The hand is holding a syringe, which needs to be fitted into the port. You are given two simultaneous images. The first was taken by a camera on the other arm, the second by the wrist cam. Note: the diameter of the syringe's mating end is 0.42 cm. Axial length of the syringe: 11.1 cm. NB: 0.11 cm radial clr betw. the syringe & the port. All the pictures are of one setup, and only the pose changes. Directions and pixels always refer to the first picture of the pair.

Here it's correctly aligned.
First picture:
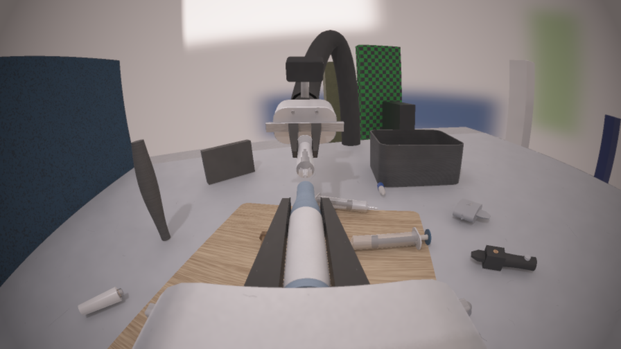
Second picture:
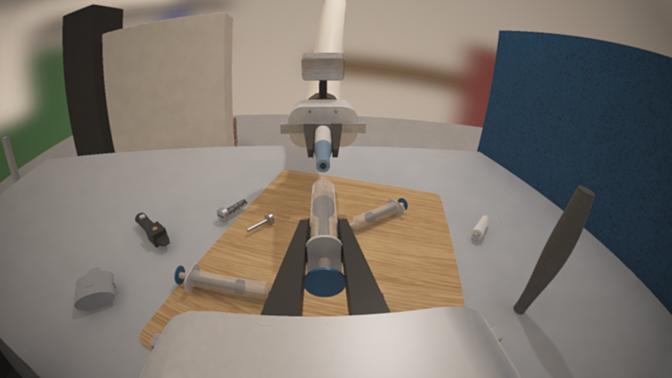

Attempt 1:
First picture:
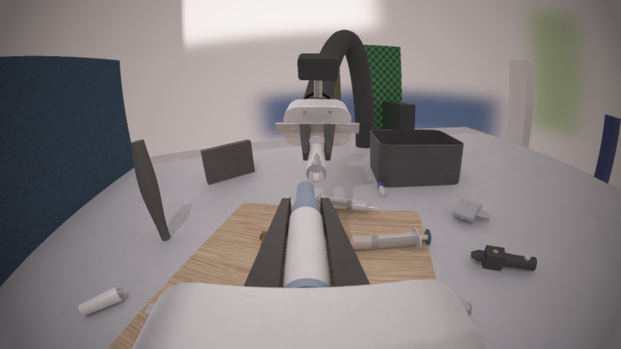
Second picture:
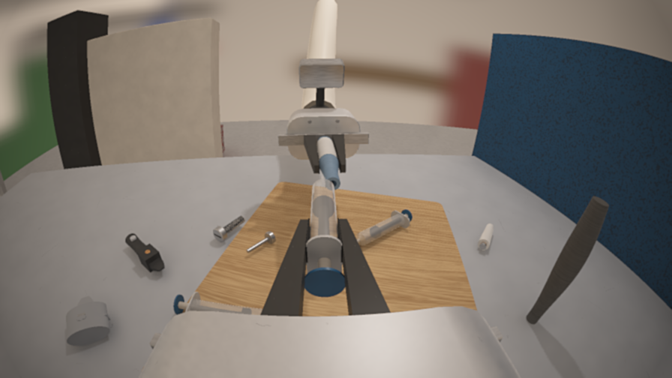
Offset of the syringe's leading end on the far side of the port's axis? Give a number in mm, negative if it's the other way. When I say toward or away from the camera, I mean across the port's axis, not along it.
-5.0
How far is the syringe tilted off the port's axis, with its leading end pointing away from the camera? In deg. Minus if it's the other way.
-1
